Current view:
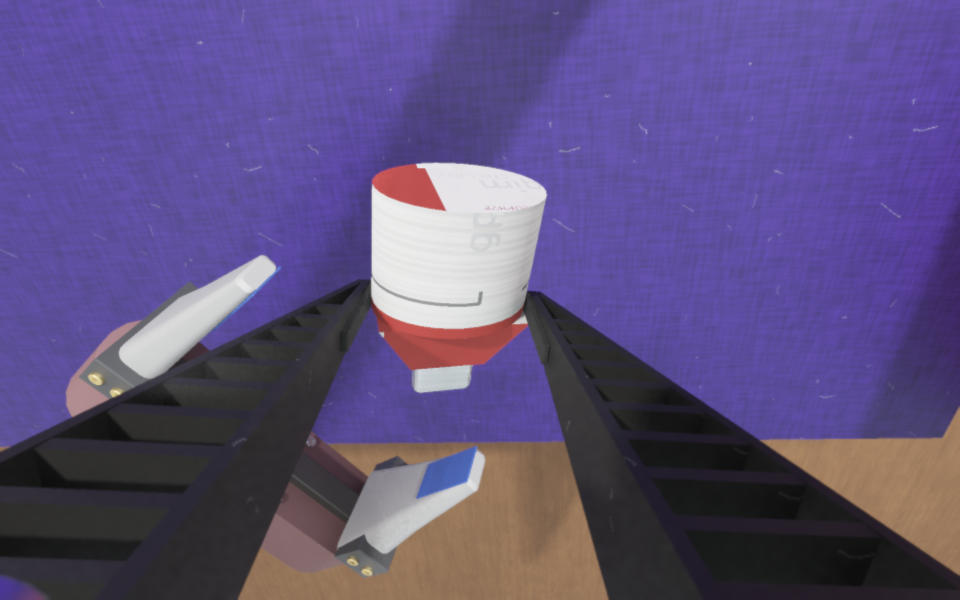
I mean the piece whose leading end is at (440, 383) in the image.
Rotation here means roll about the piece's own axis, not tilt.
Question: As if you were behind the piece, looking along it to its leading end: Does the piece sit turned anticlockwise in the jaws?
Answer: yes
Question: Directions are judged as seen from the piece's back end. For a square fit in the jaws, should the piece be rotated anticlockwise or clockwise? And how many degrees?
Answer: clockwise, 14°
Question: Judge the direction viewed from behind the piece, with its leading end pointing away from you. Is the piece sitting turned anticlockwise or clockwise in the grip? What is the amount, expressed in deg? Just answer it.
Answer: anticlockwise, 14°
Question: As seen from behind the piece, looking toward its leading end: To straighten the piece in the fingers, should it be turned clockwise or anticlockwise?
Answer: clockwise
